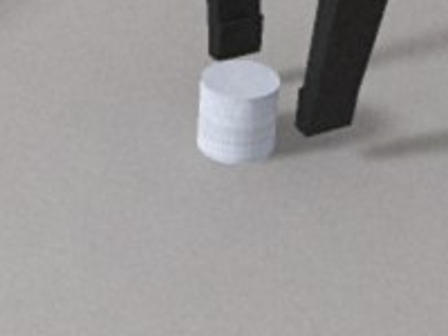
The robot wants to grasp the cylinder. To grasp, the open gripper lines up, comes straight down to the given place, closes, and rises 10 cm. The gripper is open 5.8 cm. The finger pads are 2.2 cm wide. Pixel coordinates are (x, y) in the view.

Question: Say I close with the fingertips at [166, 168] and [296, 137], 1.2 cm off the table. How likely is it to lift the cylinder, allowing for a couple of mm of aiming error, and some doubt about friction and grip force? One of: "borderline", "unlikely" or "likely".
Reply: unlikely
